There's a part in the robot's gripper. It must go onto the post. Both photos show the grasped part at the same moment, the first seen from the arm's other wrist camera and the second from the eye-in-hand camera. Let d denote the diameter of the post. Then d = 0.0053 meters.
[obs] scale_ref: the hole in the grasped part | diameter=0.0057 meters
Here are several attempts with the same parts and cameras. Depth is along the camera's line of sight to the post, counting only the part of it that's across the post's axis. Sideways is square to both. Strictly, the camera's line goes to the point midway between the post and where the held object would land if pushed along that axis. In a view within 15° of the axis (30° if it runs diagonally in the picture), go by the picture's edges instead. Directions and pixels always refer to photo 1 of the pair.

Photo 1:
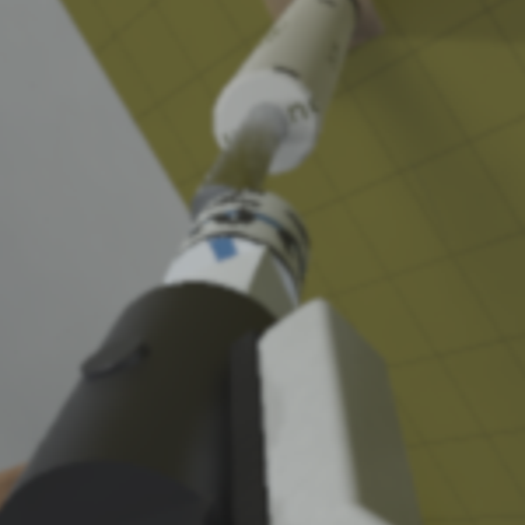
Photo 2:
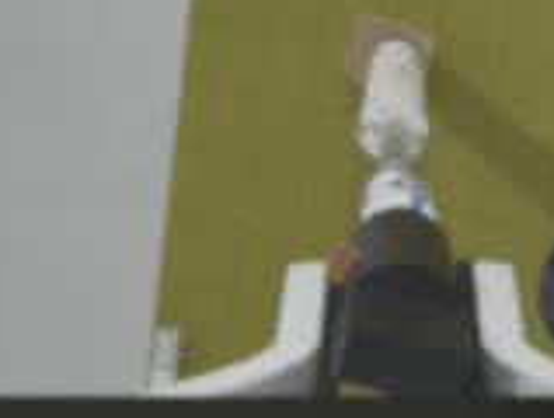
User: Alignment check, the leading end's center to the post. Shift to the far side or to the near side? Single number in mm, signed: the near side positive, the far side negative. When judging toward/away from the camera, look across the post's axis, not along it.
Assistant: 1
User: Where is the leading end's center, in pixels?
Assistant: (251, 245)
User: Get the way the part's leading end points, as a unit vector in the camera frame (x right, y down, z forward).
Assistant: [0.22, -0.23, 0.95]

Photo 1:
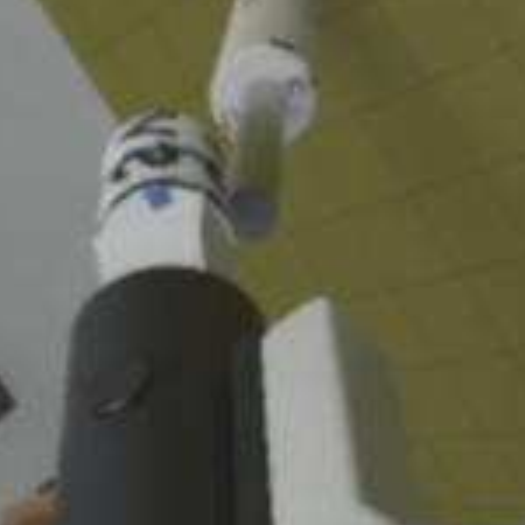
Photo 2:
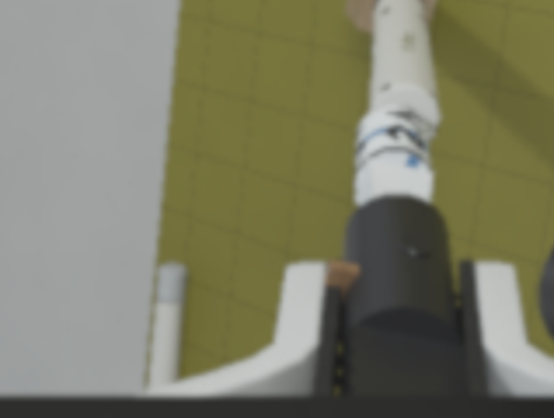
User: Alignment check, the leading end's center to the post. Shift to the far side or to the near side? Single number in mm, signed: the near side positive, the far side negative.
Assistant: -3
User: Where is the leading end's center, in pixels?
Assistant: (163, 166)
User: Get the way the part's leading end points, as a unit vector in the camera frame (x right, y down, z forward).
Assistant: [0.01, -0.43, 0.90]

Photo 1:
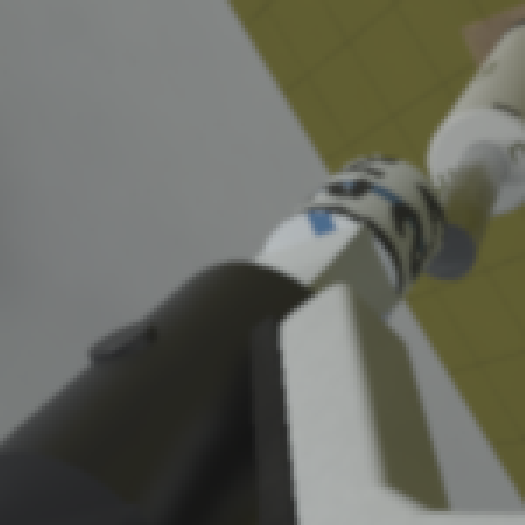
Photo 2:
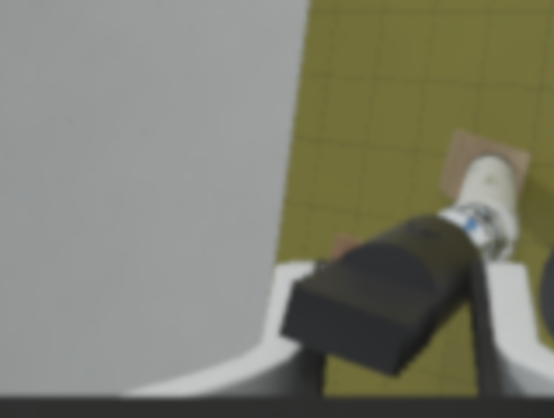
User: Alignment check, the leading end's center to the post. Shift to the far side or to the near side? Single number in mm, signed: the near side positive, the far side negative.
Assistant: -2
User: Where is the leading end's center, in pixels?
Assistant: (385, 214)
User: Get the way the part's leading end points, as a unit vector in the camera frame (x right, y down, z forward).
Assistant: [0.48, -0.29, 0.83]

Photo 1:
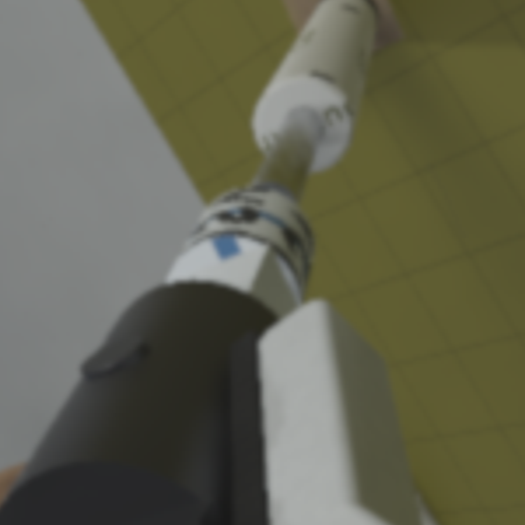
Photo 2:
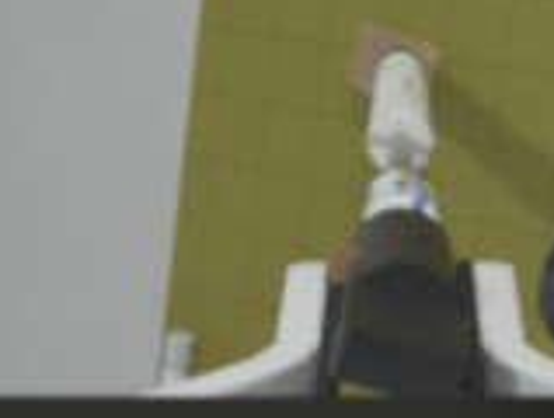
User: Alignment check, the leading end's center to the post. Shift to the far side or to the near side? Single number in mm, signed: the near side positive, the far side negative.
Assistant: 0
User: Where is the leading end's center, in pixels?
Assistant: (255, 243)
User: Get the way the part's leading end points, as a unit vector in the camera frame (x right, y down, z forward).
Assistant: [0.23, -0.23, 0.94]
